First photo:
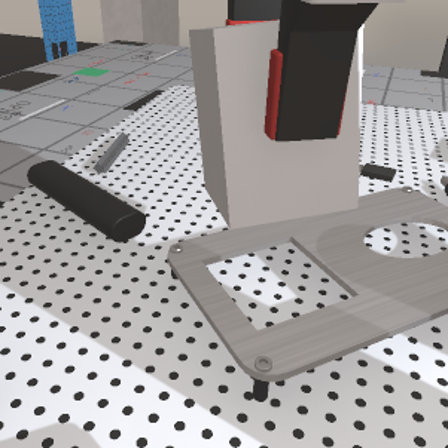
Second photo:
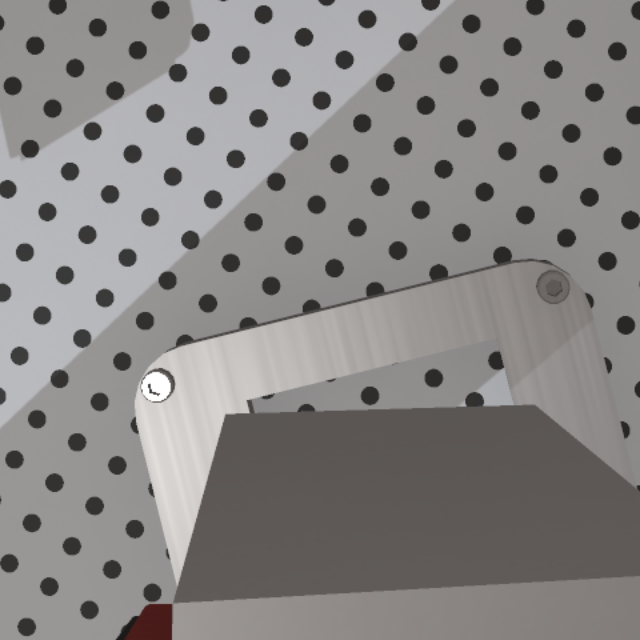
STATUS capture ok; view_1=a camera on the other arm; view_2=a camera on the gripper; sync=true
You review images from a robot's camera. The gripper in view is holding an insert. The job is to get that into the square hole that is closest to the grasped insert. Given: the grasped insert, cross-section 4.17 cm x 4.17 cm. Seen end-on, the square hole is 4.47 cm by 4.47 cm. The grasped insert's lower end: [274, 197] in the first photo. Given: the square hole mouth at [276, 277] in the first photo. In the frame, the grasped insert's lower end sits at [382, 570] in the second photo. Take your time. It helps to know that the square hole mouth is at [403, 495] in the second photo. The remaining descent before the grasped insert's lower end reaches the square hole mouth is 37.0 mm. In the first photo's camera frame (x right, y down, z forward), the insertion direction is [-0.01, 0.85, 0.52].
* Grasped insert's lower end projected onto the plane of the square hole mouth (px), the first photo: [265, 280]
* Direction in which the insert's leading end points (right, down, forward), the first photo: [0.10, 0.92, 0.39]
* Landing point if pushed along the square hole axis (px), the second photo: [395, 466]
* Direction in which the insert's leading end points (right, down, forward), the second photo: [-0.14, 0.08, 0.99]
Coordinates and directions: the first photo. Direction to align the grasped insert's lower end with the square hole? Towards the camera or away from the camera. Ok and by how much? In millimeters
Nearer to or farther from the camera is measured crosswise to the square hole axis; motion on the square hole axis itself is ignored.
Away, 3.0 mm
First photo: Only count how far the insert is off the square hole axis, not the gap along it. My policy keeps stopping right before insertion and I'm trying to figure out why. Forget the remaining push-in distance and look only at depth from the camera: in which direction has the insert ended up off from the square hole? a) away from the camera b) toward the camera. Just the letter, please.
b
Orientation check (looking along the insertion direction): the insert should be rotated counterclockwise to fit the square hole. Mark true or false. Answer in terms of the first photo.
True
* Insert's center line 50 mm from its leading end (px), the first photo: [267, 46]
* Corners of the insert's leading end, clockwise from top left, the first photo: [205, 188], [307, 172], [358, 208], [230, 229]
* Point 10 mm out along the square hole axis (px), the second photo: [400, 520]
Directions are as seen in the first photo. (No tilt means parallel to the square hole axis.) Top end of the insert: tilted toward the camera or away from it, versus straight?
Away
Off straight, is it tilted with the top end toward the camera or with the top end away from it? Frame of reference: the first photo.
Top away
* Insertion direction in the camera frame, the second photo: [0.02, 0.01, 1.00]
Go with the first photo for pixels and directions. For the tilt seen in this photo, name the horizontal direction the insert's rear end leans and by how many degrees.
Left, 8°
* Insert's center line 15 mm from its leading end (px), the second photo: [396, 622]
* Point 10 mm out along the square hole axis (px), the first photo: [279, 256]
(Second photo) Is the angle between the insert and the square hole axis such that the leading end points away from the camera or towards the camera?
Away
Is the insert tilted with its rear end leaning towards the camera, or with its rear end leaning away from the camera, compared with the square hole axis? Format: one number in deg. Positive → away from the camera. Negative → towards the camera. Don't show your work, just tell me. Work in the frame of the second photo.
-6
